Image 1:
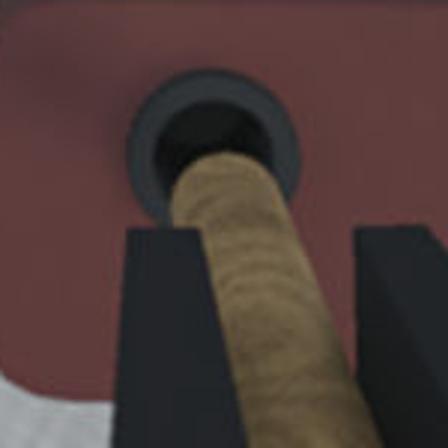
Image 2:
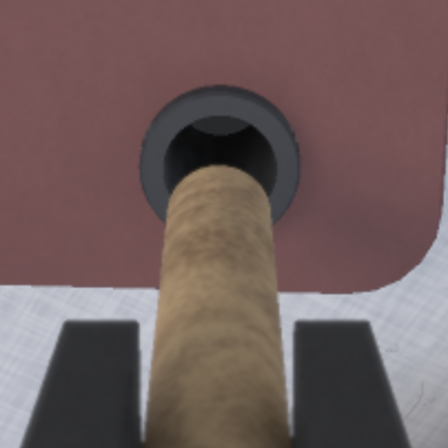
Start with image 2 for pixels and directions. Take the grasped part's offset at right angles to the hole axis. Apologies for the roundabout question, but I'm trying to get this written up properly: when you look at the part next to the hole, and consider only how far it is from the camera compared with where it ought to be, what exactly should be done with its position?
Move it farther from the camera
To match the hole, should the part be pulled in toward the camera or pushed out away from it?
Pushed out
